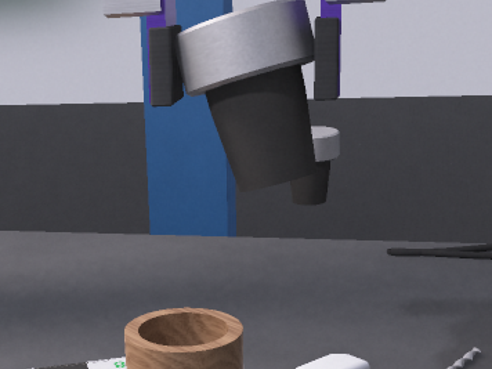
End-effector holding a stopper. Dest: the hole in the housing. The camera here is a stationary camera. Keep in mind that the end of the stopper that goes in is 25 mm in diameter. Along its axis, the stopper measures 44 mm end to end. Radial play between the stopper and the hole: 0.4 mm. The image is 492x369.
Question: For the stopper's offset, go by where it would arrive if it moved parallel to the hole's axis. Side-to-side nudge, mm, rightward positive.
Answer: -27 mm

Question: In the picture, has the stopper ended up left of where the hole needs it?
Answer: No

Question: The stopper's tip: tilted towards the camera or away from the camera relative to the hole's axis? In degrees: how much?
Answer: Towards, 11 degrees

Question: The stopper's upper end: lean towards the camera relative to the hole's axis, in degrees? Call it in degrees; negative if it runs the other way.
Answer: -11

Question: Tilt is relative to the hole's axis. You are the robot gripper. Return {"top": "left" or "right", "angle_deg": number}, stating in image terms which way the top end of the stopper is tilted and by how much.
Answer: {"top": "left", "angle_deg": 13}

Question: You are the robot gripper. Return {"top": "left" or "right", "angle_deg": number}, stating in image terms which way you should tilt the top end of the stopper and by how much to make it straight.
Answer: {"top": "right", "angle_deg": 13}

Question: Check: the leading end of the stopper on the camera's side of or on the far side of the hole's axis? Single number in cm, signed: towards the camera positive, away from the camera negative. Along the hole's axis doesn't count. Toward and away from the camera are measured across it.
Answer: 0.2

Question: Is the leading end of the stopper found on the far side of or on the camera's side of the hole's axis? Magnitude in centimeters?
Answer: Camera's side, 0.2 cm

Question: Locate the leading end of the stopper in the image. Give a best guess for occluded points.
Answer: (278, 181)

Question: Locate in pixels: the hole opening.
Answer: (183, 328)

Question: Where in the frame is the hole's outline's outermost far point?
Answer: (184, 312)

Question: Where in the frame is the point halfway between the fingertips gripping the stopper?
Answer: (245, 99)

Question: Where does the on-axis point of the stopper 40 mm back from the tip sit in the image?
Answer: (240, 33)

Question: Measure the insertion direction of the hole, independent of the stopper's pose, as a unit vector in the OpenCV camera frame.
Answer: [0.08, 0.94, 0.34]

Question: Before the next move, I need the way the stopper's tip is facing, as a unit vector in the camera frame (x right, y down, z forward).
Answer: [0.27, 0.96, 0.12]

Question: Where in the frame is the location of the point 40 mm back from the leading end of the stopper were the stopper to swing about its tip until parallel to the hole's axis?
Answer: (277, 26)

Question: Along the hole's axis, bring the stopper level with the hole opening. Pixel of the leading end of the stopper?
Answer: (278, 329)

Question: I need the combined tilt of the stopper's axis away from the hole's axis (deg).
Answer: 17 degrees
